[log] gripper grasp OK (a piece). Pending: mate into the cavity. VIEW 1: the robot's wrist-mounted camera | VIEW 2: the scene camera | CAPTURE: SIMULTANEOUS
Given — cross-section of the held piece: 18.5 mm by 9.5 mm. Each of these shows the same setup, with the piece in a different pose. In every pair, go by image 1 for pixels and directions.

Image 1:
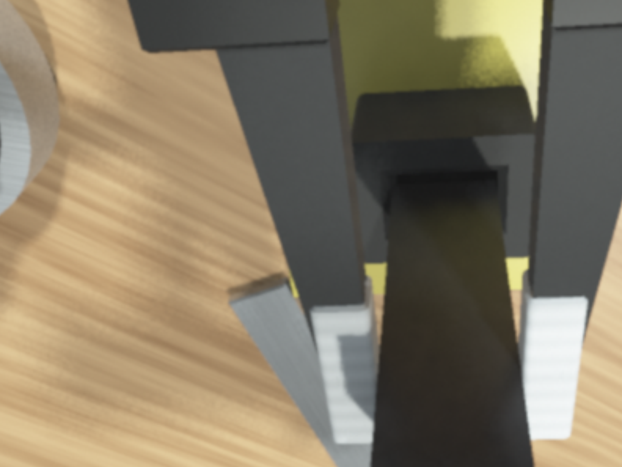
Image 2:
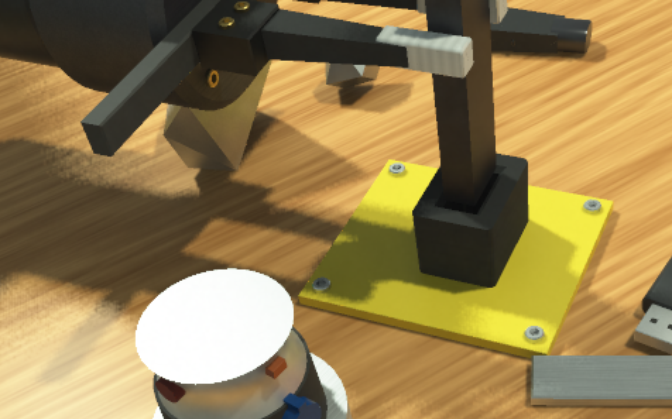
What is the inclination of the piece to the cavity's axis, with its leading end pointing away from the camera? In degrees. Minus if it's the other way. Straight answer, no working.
0.0

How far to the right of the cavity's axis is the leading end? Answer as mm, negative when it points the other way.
0

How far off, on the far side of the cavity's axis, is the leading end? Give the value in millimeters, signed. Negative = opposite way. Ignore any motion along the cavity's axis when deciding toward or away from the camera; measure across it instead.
0

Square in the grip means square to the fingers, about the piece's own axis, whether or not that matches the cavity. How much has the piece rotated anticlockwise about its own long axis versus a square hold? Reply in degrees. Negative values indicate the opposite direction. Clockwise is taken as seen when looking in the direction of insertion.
0.0
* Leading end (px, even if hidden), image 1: [444, 204]
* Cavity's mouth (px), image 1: [444, 203]

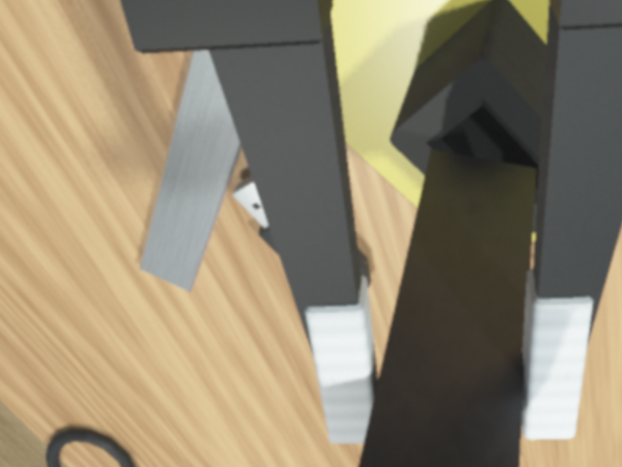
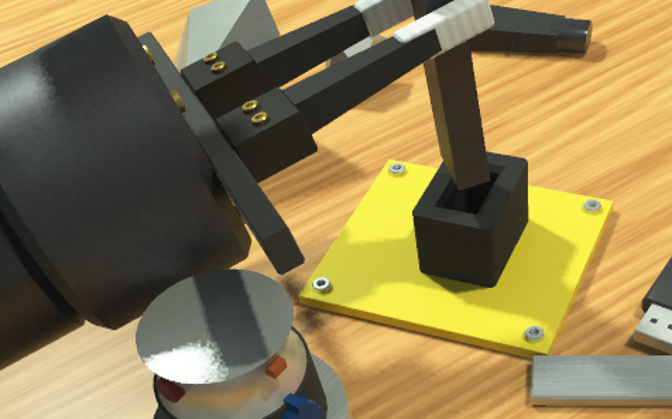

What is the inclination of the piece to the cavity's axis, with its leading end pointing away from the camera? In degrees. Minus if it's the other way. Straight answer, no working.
4.2

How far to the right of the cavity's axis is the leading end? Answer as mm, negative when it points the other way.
-2

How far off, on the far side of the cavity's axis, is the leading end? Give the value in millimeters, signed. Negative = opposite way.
-2

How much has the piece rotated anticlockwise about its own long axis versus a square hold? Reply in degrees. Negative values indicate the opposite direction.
-10.1
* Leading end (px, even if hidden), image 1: [478, 179]
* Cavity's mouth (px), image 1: [495, 164]

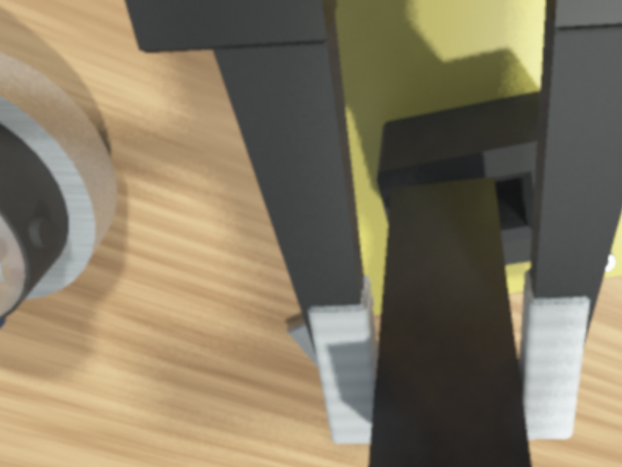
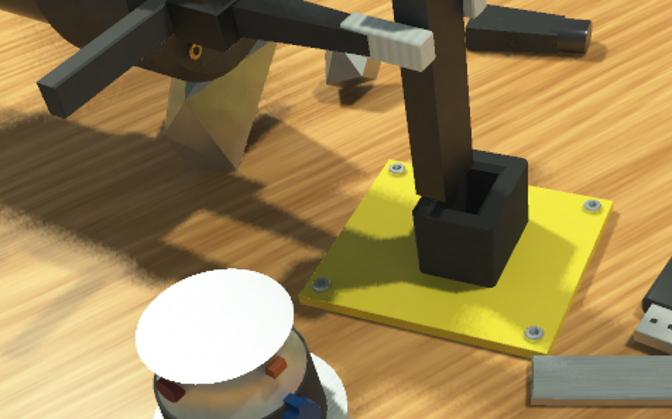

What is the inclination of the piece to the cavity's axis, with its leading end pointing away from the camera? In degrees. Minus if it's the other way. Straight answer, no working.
0.0

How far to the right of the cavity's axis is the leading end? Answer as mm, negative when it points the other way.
-6

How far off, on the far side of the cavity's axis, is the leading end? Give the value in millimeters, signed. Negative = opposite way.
-5

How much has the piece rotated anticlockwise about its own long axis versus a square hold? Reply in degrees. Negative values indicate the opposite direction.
4.0
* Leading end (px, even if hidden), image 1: [444, 204]
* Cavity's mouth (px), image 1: [474, 215]

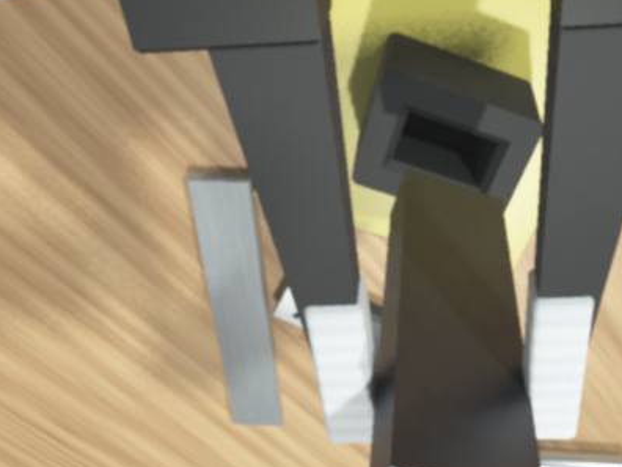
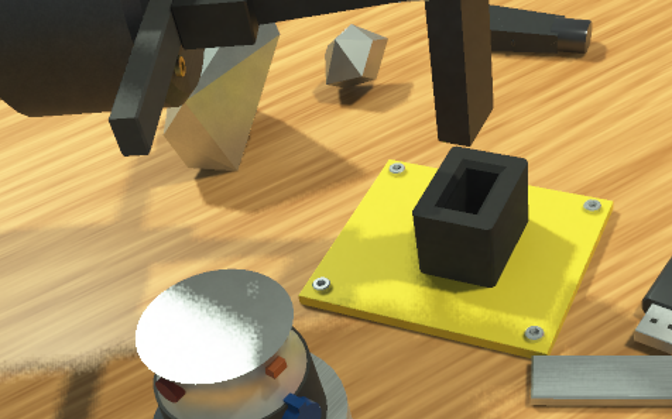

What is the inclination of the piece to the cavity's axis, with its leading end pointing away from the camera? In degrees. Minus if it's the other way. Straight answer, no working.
0.0

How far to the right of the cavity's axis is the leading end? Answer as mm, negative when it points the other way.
0

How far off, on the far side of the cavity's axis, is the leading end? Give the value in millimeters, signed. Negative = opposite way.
0

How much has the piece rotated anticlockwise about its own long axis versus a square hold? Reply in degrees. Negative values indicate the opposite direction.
-22.2
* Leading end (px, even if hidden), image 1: [445, 204]
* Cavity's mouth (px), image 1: [445, 154]
